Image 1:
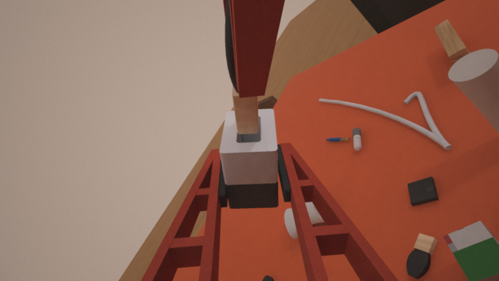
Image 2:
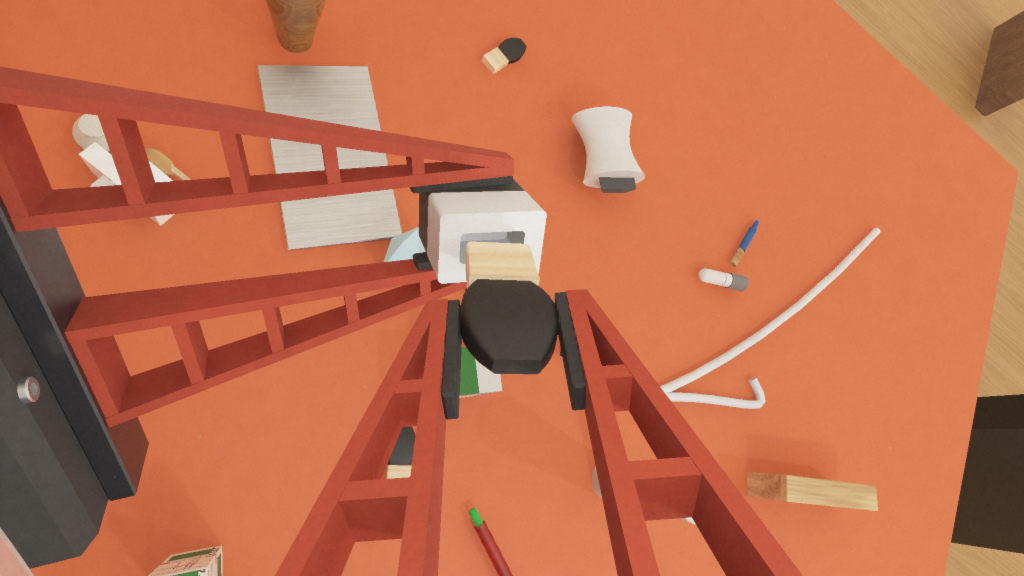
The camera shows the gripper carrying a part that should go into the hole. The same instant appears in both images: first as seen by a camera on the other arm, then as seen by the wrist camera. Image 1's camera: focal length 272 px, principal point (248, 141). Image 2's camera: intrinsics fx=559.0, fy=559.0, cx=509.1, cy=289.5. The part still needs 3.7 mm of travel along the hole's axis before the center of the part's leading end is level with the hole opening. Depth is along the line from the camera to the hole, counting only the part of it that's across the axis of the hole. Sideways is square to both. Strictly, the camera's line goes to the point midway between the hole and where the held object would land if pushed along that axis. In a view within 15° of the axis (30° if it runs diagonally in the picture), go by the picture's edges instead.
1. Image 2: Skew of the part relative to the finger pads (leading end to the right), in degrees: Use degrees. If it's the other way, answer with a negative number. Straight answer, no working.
-3
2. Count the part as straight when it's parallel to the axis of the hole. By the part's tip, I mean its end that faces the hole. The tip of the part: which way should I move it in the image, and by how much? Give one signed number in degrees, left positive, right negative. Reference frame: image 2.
11°
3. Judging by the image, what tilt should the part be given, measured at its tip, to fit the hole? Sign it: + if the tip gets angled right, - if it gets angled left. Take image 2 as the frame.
-11°
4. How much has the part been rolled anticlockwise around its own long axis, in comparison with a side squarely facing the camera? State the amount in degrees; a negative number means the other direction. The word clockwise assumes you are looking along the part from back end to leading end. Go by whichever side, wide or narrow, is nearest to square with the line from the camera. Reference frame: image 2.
-14
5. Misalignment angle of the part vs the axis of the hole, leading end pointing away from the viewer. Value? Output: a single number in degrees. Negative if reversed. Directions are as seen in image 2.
6
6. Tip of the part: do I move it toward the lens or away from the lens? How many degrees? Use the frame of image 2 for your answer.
Toward the lens, 6°
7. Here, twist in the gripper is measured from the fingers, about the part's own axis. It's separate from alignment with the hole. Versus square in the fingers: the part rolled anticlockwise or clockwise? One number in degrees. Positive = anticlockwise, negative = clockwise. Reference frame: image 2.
-9
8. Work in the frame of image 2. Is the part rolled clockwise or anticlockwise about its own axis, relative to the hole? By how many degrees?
0 deg
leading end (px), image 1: (248, 118)
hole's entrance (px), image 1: (249, 128)
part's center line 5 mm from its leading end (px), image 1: (247, 106)
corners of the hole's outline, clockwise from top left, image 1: (238, 117), (260, 115), (261, 141), (236, 143)
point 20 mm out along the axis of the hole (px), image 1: (243, 67)
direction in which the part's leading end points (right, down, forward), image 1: [0.06, 0.66, 0.75]
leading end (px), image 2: (497, 254)
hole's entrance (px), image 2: (492, 247)
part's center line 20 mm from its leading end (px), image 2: (506, 304)
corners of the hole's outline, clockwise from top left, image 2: (460, 233), (525, 230), (522, 260), (459, 264)
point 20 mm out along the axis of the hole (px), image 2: (522, 292)
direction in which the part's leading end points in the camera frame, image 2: [-0.10, -0.52, 0.85]
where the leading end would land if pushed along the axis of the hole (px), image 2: (492, 247)
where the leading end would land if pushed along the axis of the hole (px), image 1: (249, 128)
